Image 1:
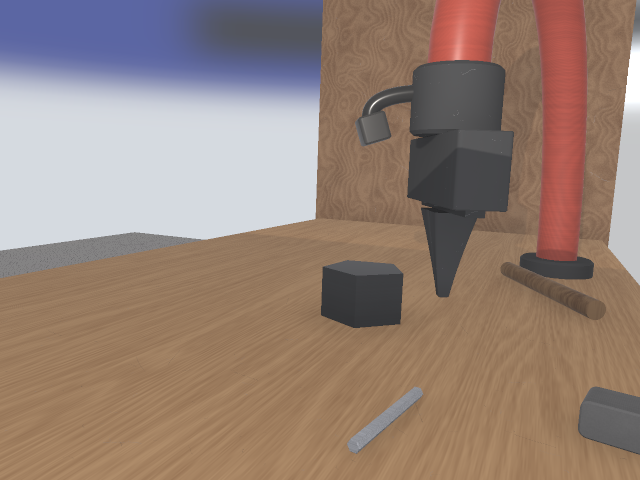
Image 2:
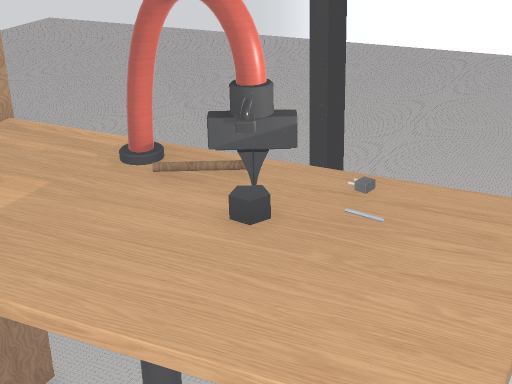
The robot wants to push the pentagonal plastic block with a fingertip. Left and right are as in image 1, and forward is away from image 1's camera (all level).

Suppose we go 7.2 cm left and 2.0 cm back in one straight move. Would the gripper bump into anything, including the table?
Yes.
